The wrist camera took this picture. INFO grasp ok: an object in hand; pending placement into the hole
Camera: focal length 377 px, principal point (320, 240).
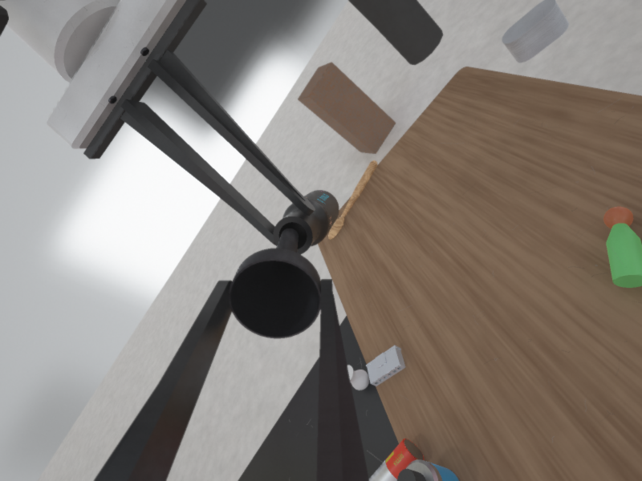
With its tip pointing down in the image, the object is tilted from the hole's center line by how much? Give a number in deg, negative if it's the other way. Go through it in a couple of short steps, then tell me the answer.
Tip at (289, 236)
50 mm back along its center line: (280, 278)
If it were straight, that would be at (263, 261)
The difference has a component of 17.5 px down in the image
At about 2.15 px/mm, that's 17.5 / 2.15 = 8.1 mm
Its tail end leans asin(8.1 / 50) = 9° that way, so its tip points up in the image
So: -9
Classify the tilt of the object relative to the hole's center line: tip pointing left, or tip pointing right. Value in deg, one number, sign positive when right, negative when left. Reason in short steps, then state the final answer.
Tip at (289, 236)
50 mm back along its center line: (280, 278)
If it were straight, that would be at (263, 261)
The difference has a component of 15.0 px right
At about 2.19 px/mm, that's 15.0 / 2.19 = 6.8 mm
Its tail end leans asin(6.8 / 50) = 8° that way, so its tip points left
So: -8
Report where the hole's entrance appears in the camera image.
(292, 236)
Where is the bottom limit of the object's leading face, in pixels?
(290, 244)
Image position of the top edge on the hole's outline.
(292, 222)
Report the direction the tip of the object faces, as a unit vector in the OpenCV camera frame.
[0.01, -0.39, 0.92]
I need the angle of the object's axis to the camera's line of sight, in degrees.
23
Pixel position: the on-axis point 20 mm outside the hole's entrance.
(284, 244)
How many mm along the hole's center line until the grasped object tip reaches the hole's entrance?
1.7 mm
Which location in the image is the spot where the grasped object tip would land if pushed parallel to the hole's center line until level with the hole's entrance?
(290, 235)
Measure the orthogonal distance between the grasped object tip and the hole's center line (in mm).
1.4
